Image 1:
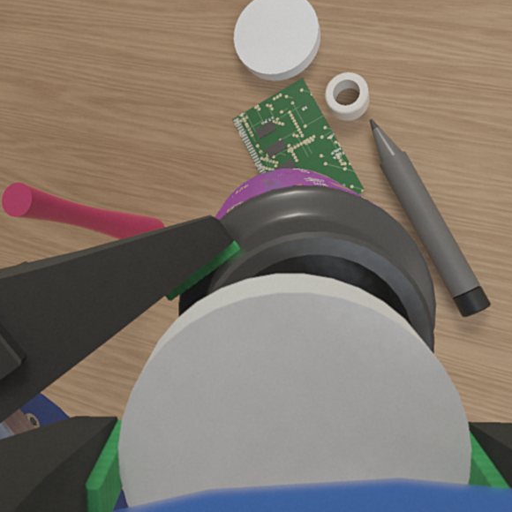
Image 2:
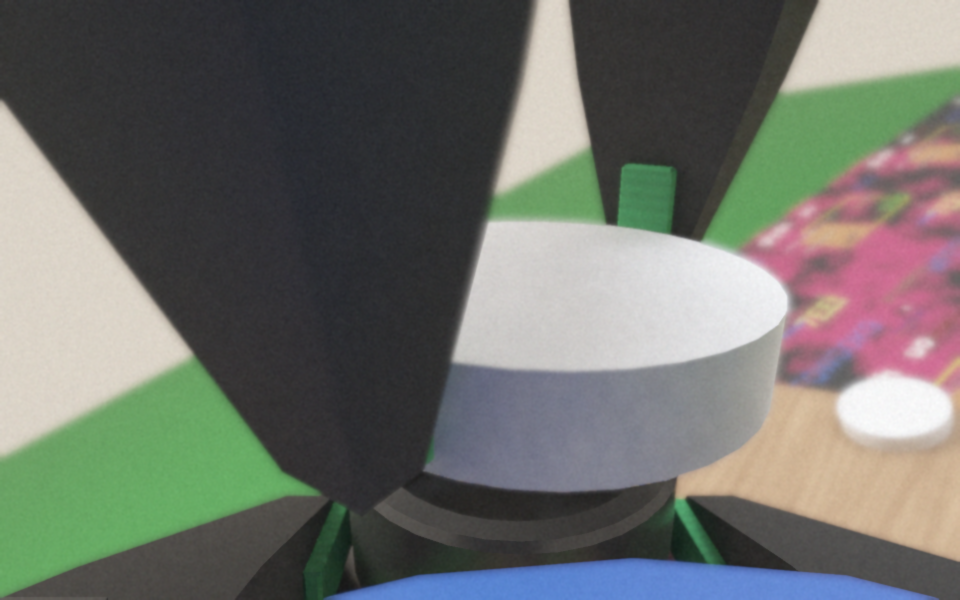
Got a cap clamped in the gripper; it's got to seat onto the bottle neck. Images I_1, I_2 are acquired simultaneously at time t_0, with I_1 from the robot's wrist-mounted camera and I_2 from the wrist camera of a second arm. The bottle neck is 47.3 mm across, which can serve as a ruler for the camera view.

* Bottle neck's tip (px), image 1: [315, 350]
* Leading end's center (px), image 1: [289, 424]
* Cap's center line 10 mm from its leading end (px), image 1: [292, 457]
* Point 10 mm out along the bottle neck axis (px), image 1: [320, 371]
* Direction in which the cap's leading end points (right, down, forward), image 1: [0.03, -0.18, 0.98]
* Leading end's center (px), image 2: [535, 358]
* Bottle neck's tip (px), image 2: [510, 431]
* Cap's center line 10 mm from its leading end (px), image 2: [538, 281]
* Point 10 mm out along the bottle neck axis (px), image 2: [511, 369]
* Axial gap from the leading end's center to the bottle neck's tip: 15.8 mm
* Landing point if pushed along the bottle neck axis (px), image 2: [532, 467]
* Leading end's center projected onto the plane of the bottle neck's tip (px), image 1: [285, 384]
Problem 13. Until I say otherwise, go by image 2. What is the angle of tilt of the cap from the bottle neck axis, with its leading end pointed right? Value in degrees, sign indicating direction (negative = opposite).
0
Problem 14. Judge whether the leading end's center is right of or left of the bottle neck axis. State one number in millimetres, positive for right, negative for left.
+3.2
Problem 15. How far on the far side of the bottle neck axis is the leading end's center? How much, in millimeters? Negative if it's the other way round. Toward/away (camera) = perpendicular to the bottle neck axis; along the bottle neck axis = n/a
-8.6
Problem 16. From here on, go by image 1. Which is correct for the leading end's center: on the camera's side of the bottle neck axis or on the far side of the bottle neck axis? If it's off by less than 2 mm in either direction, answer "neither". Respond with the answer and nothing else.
Far side
